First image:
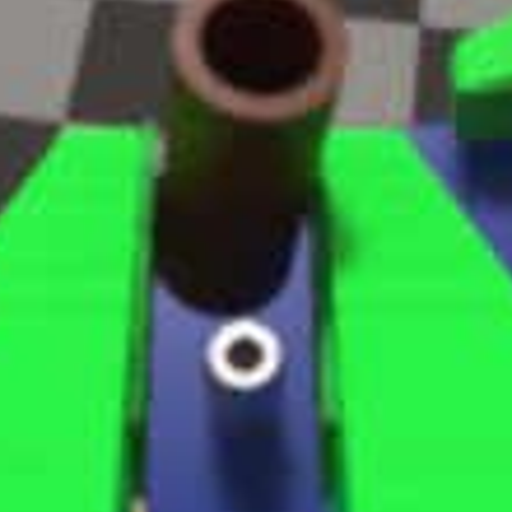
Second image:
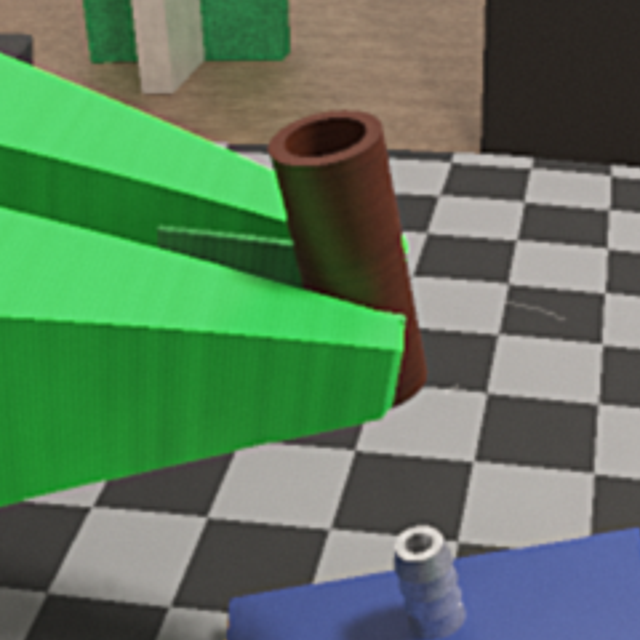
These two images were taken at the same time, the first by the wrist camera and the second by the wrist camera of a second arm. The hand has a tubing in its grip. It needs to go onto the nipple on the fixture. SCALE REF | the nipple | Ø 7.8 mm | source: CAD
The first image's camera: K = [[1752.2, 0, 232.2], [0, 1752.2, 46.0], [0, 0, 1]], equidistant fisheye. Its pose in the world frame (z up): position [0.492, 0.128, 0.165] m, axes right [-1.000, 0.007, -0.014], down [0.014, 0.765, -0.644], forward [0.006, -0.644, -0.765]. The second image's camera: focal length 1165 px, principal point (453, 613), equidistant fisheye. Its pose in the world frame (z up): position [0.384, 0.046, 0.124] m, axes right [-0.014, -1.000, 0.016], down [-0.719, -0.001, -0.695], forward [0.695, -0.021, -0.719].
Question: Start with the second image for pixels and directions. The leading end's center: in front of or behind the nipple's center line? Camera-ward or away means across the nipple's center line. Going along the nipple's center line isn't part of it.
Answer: Behind

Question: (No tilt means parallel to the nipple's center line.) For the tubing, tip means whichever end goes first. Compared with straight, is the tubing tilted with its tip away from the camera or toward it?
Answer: It's tilted with its tip away from the camera.

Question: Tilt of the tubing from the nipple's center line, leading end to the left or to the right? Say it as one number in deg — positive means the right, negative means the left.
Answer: -1
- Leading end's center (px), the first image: (222, 255)
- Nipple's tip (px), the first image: (244, 354)
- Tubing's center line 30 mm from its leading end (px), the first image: (258, 57)
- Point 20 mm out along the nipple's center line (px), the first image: (246, 270)
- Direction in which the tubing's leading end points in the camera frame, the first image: [-0.08, 0.53, 0.84]
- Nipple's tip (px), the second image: (418, 543)
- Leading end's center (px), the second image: (378, 381)
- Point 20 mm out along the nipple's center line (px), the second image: (388, 418)
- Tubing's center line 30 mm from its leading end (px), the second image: (328, 152)
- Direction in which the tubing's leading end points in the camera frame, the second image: [0.12, 0.62, 0.78]
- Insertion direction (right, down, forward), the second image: [0.16, 0.68, 0.72]
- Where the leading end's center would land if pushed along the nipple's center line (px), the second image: (415, 533)
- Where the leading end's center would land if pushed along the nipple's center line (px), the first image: (224, 358)

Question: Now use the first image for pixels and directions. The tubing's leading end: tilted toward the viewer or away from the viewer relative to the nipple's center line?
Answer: Toward

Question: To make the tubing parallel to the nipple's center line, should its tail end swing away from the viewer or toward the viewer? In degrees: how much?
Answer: Toward, 2°
